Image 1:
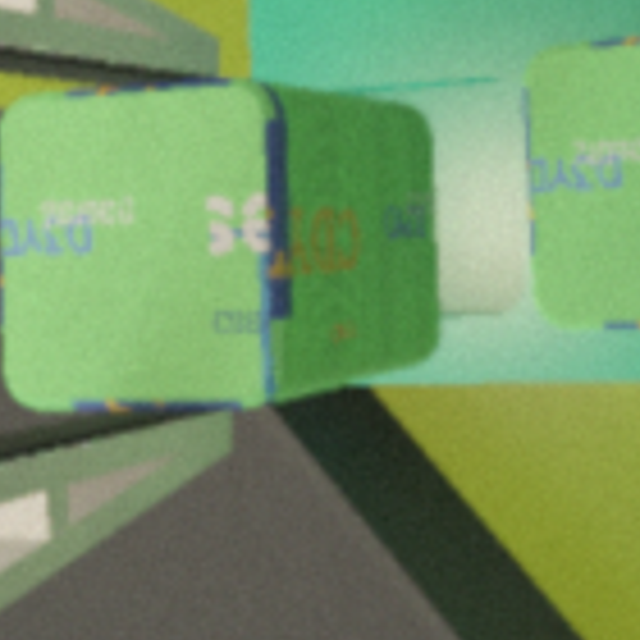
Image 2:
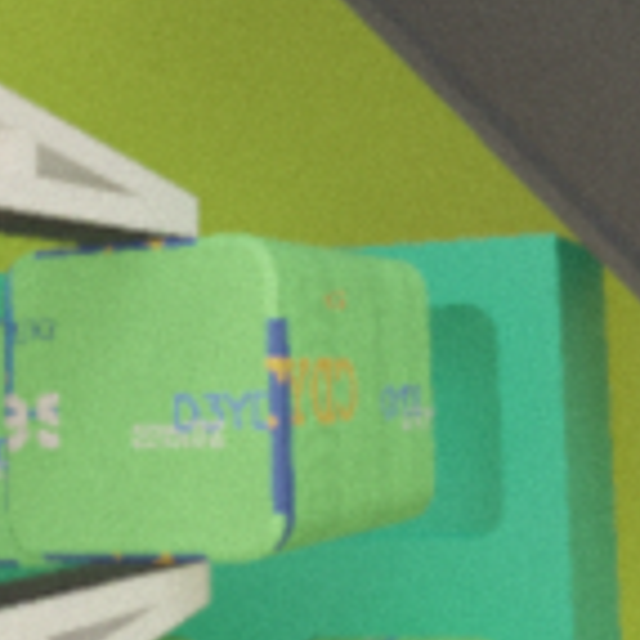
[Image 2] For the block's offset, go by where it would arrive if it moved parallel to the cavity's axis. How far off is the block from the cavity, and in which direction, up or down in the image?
4.3 mm up
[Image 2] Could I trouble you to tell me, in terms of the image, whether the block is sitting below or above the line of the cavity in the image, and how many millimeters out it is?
Above, 4.3 mm
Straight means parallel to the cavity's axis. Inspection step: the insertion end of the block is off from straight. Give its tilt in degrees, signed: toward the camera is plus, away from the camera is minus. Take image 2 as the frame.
3°
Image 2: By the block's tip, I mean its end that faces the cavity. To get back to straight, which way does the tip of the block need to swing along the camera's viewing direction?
Away from the camera
